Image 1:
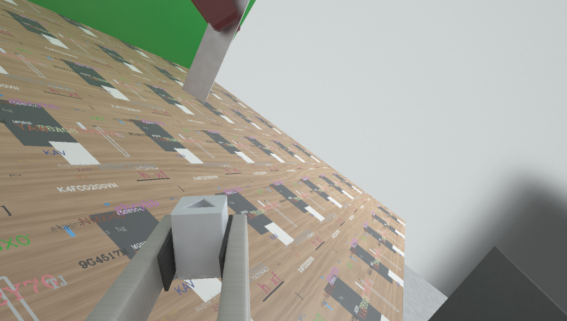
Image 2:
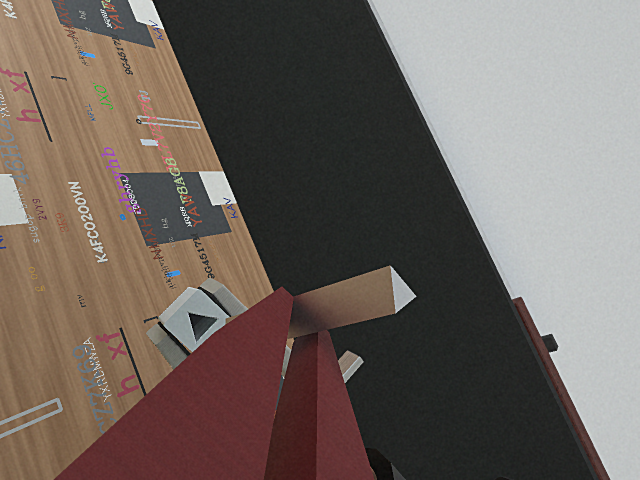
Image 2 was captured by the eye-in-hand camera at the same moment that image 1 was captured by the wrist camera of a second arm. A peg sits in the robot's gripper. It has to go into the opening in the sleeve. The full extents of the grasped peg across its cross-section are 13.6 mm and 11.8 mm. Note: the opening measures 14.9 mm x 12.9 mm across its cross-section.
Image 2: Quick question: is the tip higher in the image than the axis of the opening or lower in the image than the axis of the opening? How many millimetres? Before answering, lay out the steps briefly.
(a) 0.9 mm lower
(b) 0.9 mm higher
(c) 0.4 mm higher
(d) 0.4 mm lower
Tip at (233,337), opening at (201,324)
Gap along the axis ≈ 53.2 mm
Pushed straight in, it lands at (207,322)
Its miss has a component of 1.8 px up in the image
Scale that way ≈ 2.05 px/mm
Offset = 1.8 / 2.05 = 0.9 mm
=> b

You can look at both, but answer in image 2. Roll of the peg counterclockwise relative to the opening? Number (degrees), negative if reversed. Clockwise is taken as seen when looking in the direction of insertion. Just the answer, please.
-25

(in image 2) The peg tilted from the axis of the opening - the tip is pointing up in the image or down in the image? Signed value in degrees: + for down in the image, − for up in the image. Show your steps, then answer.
Tip at (233,337)
50 mm back along its center line: (328,311)
If it were straight, that would be at (274,361)
The difference has a component of 43.7 px up in the image
At about 3.37 px/mm, that's 43.7 / 3.37 = 13.0 mm
Its rear end leans asin(13.0 / 50) = 15° that way, so its tip points down in the image
=> 15

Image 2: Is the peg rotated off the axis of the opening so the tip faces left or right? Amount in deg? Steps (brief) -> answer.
Tip at (233,337)
50 mm back along its center line: (328,311)
If it were straight, that would be at (274,361)
The difference has a component of 61.8 px right
At about 3.09 px/mm, that's 61.8 / 3.09 = 20.0 mm
Its rear end leans asin(20.0 / 50) = 24° that way, so its tip points left
=> left, 24°

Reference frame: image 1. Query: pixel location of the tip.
(197,96)

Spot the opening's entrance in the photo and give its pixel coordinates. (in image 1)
(200,204)

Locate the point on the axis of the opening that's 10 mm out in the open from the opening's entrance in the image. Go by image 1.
(199,185)

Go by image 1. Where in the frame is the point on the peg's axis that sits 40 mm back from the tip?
(233,13)

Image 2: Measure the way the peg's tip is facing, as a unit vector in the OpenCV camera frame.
[-0.73, 0.30, 0.62]

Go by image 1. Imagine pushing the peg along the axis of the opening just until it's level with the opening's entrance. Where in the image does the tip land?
(205,205)

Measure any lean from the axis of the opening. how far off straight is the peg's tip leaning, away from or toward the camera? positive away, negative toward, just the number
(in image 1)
+12°
